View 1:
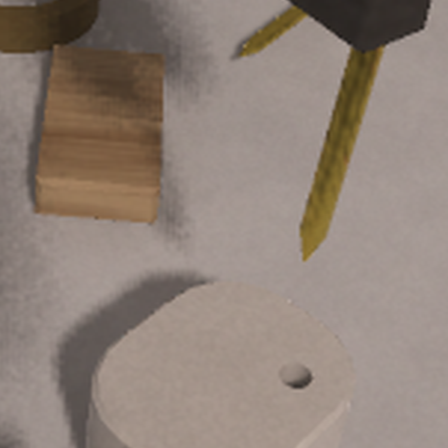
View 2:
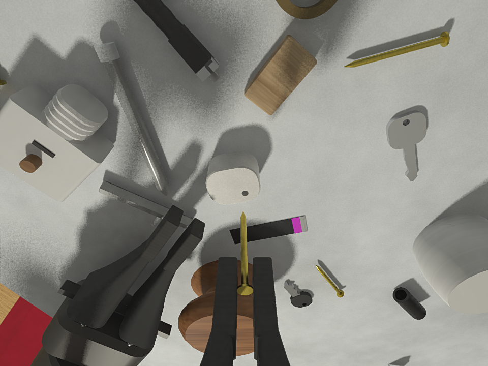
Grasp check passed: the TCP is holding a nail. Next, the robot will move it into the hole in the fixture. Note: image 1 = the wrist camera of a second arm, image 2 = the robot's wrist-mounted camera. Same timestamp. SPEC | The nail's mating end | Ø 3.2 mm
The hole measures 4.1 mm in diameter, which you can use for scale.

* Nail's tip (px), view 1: [304, 260]
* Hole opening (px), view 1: [295, 375]
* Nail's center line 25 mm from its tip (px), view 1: [355, 90]
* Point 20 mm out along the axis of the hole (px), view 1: [324, 260]
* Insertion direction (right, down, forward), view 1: [-0.08, 0.74, 0.67]
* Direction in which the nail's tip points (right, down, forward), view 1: [-0.12, 0.72, 0.68]
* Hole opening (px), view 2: [245, 193]
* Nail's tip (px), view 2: [243, 211]
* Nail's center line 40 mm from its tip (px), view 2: [244, 272]
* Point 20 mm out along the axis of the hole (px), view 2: [245, 214]
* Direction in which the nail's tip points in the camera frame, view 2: [-0.02, -0.62, 0.78]
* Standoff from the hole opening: 19.3 mm
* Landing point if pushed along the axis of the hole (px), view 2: [243, 191]
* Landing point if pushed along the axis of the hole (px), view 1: [278, 371]

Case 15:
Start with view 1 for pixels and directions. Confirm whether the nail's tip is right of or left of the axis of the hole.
Left

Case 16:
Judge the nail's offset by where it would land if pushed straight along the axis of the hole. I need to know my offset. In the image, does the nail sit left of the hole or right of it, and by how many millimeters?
Left of it, 2.1 mm

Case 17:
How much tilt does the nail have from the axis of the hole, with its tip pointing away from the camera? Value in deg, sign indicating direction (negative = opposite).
1

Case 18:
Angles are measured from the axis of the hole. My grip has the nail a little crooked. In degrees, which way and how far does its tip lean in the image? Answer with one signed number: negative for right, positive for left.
2°

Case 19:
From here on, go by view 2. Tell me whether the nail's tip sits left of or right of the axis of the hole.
Left
